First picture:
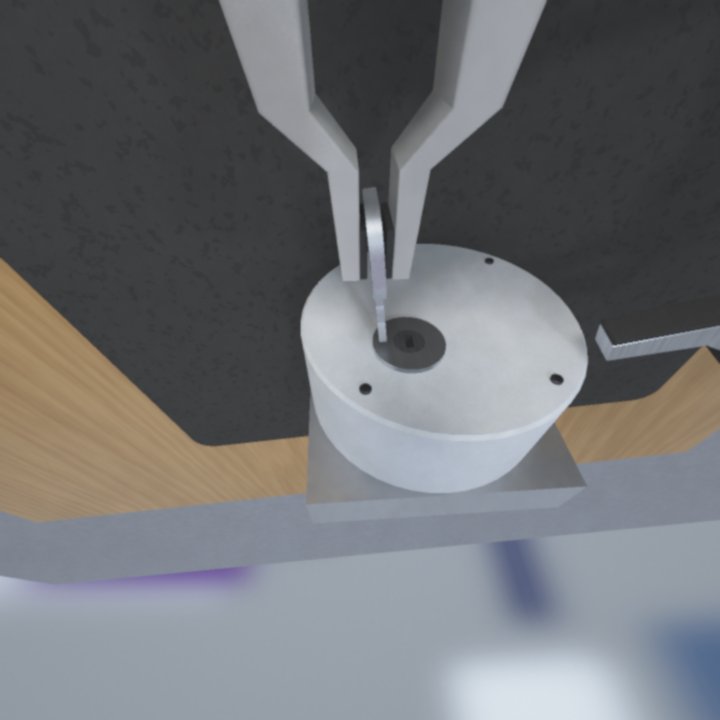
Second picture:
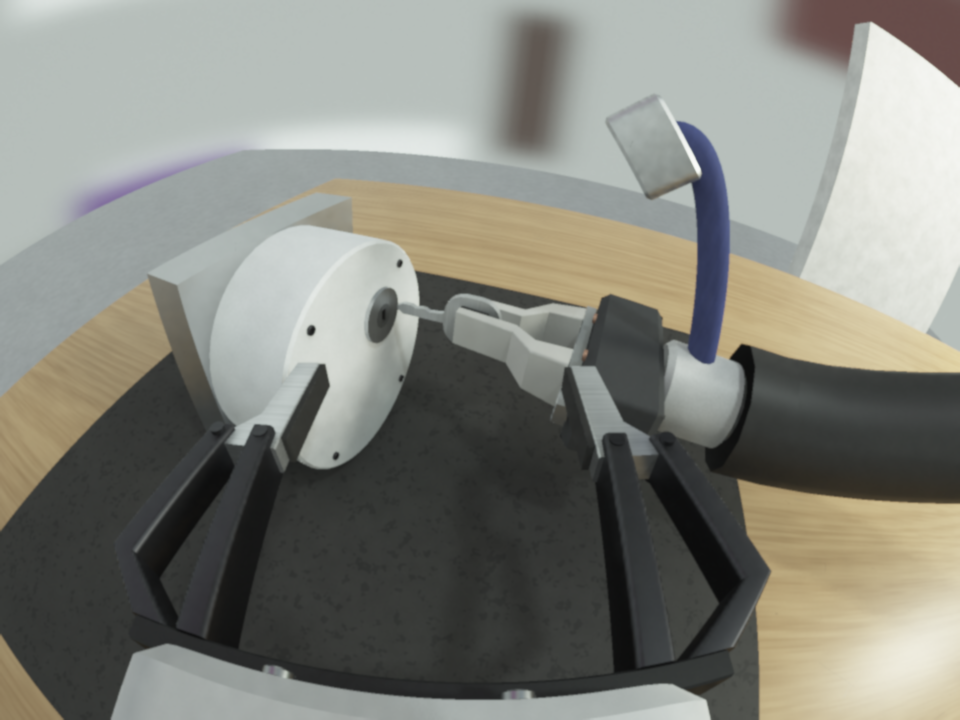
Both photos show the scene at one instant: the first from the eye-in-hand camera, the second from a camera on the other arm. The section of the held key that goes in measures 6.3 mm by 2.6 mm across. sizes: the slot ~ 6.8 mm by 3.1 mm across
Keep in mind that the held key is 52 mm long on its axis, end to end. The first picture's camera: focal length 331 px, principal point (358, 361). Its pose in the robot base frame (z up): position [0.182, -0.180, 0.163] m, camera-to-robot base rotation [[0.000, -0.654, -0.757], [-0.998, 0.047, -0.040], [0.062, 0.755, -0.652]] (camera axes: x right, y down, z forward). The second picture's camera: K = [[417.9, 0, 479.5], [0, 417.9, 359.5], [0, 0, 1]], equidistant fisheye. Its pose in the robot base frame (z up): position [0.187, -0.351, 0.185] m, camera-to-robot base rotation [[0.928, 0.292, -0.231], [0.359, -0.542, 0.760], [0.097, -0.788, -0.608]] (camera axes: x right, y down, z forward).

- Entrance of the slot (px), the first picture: (409, 341)
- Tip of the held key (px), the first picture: (382, 339)
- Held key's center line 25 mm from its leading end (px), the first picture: (377, 284)
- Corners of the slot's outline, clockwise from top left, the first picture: (403, 335), (411, 334), (414, 347), (406, 347)
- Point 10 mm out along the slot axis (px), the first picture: (412, 321)
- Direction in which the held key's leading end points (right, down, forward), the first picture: [0.11, 0.65, 0.75]
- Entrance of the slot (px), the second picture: (383, 315)
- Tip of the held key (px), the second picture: (398, 305)
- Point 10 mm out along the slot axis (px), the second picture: (401, 321)
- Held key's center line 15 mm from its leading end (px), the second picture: (426, 312)
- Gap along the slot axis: 2 mm
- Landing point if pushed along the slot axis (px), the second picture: (394, 304)
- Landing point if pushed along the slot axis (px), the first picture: (382, 344)
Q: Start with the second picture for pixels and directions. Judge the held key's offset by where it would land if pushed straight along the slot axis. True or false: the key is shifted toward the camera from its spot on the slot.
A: False
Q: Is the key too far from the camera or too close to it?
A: Too far from the camera, by 8 mm.
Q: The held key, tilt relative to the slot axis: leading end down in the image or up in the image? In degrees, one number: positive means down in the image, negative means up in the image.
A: +3
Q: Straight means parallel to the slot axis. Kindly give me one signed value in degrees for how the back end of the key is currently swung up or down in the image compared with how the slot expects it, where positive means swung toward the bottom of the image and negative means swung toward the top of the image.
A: -3°
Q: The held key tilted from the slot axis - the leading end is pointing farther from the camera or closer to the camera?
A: Closer
